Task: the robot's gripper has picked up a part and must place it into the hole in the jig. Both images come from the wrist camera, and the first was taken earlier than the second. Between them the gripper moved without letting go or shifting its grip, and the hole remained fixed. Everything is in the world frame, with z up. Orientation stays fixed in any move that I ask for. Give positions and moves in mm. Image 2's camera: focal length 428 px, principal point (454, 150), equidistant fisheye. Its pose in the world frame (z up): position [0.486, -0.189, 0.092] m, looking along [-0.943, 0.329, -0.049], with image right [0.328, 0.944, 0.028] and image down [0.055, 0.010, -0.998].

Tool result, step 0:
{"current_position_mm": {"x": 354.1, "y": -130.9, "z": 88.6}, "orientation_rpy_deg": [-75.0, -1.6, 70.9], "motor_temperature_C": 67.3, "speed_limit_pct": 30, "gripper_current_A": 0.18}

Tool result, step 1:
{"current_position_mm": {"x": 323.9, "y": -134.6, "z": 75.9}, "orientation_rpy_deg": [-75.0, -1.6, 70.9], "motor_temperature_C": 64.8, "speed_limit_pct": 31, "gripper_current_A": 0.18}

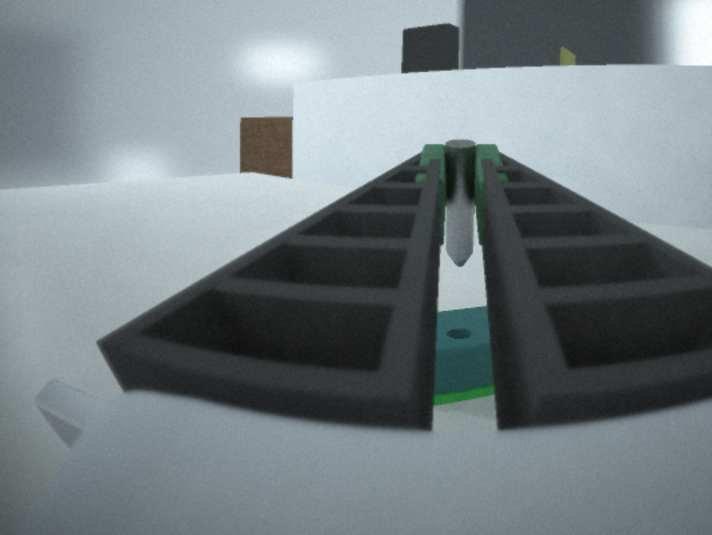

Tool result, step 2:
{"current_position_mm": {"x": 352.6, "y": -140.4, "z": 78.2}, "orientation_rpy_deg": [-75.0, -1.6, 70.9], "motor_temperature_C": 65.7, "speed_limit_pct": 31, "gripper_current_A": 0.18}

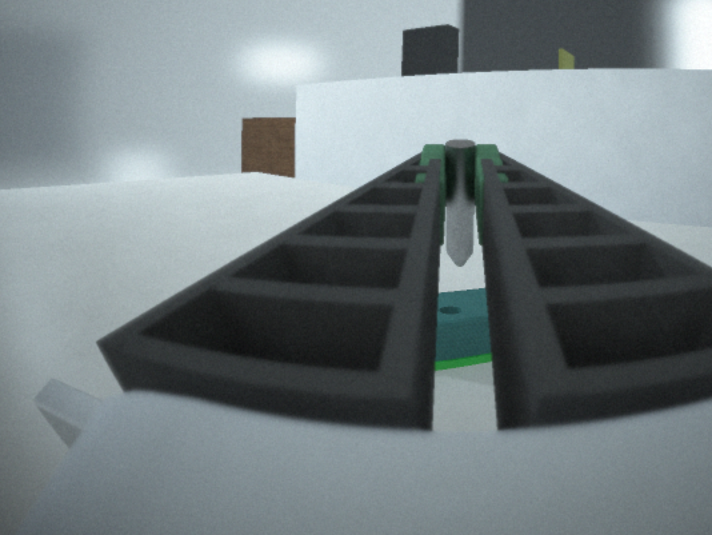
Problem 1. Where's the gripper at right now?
{"x": 352.6, "y": -140.4, "z": 78.2}
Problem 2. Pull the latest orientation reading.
[-75.0, -1.6, 70.9]
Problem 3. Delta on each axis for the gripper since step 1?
{"x": 28.7, "y": -5.8, "z": 2.3}
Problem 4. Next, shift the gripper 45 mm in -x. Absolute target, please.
{"x": 307.6, "y": -140.4, "z": 78.2}
